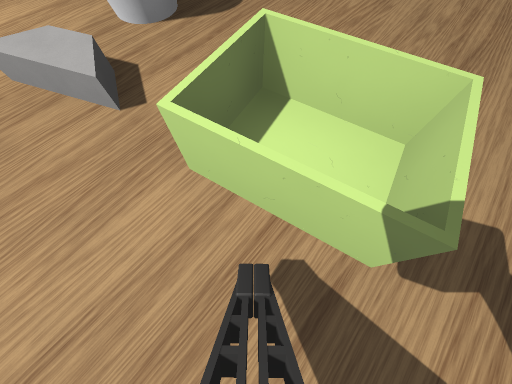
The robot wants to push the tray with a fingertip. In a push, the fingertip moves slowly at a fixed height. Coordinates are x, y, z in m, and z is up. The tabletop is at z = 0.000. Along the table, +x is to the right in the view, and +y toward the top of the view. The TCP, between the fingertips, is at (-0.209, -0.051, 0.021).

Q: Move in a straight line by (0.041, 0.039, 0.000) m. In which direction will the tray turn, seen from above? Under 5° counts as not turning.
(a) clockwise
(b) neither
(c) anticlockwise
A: c

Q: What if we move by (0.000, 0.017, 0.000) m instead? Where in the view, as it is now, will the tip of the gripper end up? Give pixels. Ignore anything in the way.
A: (253, 233)

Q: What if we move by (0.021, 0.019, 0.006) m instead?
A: (306, 224)

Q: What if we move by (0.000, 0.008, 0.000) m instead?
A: (253, 254)

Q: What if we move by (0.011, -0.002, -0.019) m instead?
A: (278, 282)

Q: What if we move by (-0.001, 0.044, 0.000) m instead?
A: (251, 176)

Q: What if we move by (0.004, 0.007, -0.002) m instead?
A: (264, 255)
